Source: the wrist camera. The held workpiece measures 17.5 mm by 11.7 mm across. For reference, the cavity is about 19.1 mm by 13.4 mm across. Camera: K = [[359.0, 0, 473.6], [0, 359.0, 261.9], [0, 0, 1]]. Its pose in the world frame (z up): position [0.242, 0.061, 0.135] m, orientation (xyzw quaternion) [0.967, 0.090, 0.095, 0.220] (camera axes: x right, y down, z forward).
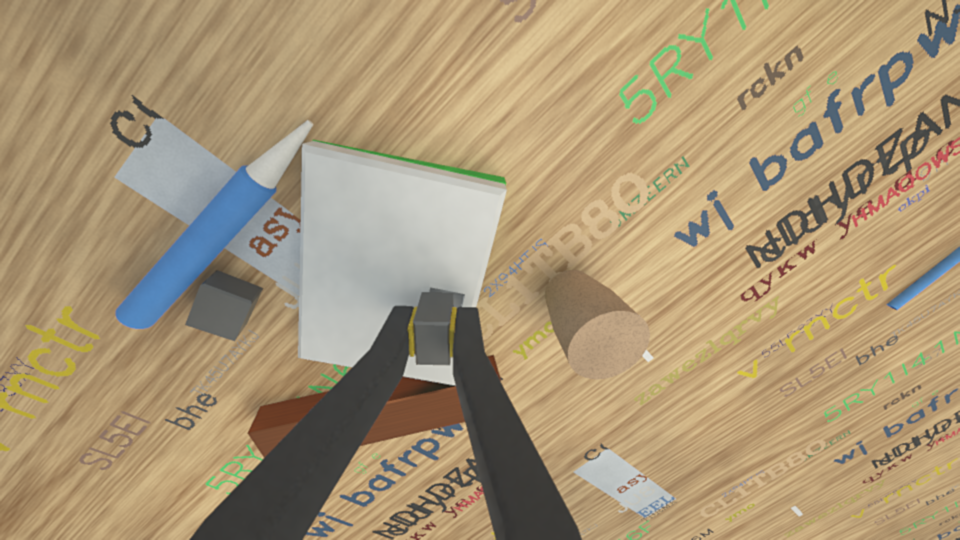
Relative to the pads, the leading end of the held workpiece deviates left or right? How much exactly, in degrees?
0°

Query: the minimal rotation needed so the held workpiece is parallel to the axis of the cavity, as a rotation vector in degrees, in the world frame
[0, 0, 0]

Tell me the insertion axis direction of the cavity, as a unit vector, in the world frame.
[0.16, 0.00, -0.99]

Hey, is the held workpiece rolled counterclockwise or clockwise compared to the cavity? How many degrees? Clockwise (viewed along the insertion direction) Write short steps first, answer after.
Across its leading end, its midline runs from [424, 311] to [451, 311]
Matched to the cavity, that would run from [425, 308] to [451, 313]
So it's rolled about 12° counterclockwise
Final answer: Counterclockwise, 12°

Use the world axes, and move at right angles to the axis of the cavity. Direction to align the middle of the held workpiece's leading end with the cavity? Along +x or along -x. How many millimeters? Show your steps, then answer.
Move right ≈ 1.8 mm, along [0.99, 0.03, 0.16]
Move to the far side ≈ 1.3 mm, along [0.03, -1.00, 0.01]
x: 1.8 × 0.99 + 1.3 × 0.03 = 1.8 mm
Final answer: +x, 1.8 mm

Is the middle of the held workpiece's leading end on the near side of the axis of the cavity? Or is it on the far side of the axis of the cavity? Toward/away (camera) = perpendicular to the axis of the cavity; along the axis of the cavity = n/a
Near side

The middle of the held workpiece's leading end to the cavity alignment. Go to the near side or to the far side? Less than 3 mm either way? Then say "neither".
neither

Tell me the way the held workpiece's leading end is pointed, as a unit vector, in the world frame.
[0.16, 0.00, -0.99]

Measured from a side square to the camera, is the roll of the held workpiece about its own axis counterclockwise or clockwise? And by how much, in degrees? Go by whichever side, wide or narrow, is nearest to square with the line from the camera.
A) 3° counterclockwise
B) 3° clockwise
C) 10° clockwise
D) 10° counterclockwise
D
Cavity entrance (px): [443, 311]
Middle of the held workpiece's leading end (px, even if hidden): [438, 311]
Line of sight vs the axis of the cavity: 33°
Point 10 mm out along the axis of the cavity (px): [440, 326]
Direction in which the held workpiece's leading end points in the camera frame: [0.01, -0.42, 0.91]
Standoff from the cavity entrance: 2.2 mm
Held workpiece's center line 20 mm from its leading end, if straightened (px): [432, 344]
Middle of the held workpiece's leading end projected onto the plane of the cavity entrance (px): [439, 308]
